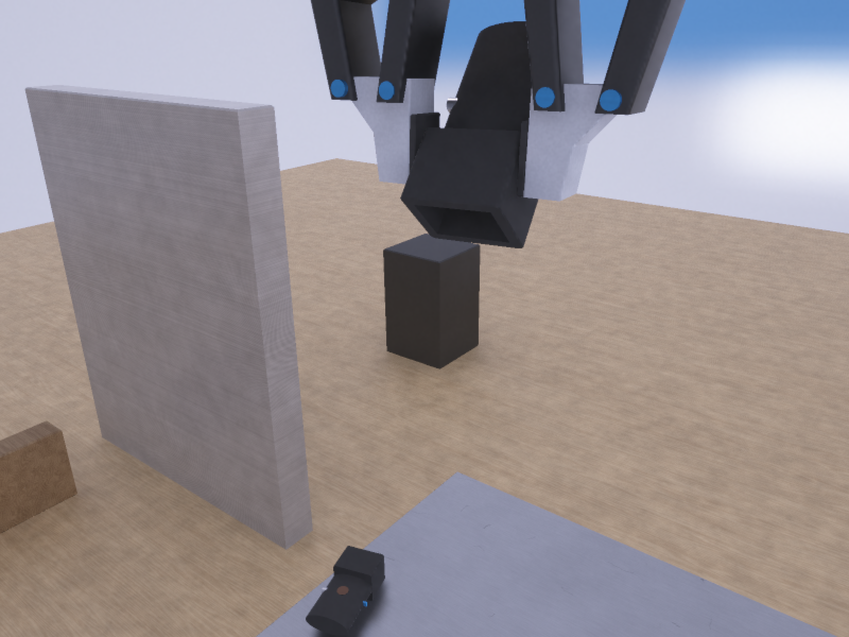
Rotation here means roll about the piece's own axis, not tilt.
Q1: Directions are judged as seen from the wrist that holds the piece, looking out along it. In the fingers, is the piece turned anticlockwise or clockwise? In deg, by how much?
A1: 2.4 degrees clockwise
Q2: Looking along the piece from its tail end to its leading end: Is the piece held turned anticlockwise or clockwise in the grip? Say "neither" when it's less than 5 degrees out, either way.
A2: neither
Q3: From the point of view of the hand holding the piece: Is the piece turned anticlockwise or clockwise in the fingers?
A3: Clockwise
